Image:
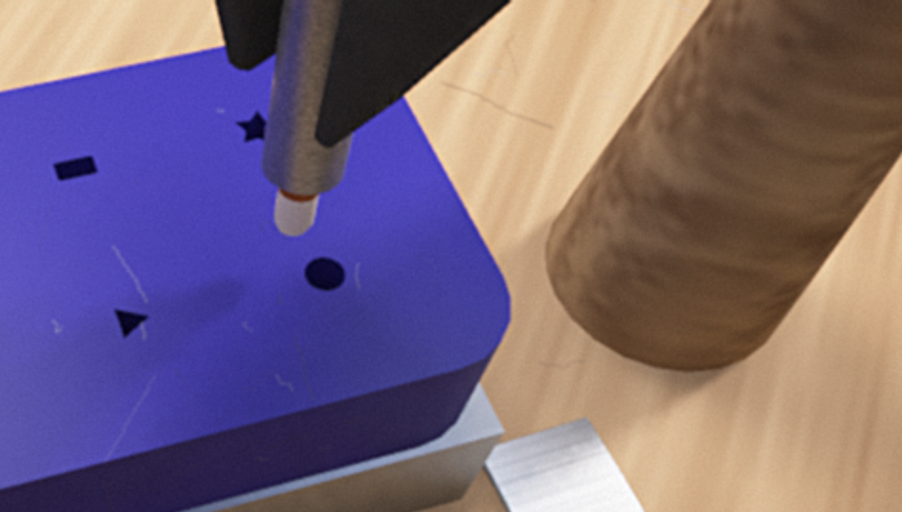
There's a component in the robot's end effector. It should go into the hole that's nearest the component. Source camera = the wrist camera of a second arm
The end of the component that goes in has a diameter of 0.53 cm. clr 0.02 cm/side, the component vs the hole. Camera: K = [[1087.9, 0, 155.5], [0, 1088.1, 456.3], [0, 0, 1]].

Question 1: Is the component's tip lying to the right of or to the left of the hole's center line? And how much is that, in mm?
6 mm left

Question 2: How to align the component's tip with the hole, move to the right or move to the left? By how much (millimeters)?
6 mm right

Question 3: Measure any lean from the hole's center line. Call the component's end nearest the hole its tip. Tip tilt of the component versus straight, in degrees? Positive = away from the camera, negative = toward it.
-9°

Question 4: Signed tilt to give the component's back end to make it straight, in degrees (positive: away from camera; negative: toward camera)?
-9°

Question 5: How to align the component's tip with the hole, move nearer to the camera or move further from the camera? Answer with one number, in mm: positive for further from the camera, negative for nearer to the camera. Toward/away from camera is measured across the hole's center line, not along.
-1

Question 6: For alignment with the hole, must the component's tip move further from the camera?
no
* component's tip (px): (292, 226)
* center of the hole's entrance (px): (324, 273)
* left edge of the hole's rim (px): (304, 269)
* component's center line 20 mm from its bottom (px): (315, 97)
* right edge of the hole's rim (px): (345, 278)
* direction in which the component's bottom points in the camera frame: [-0.04, 0.60, 0.80]
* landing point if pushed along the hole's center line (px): (285, 258)
